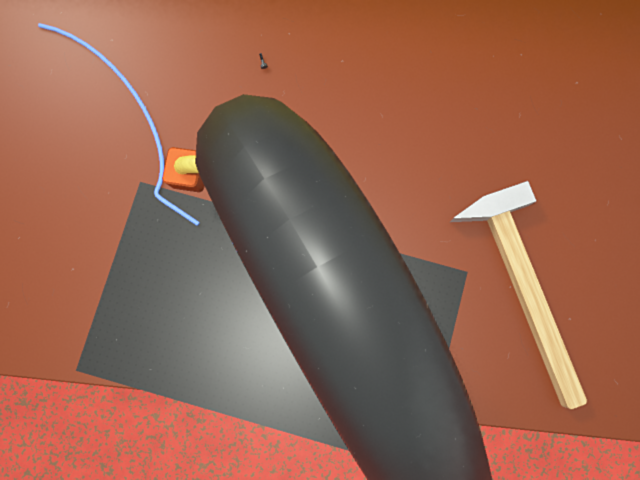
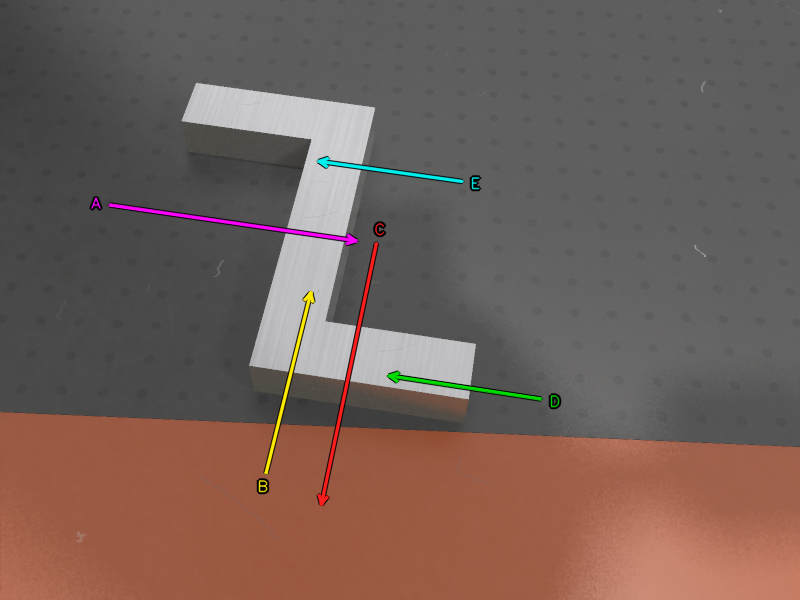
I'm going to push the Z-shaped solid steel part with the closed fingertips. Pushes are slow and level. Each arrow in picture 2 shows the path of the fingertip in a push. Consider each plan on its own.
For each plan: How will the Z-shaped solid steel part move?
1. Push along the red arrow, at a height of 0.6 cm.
It slides, and turns clockwise by about 10° (seen from above).
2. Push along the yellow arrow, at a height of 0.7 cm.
It slides along with almost no turn.
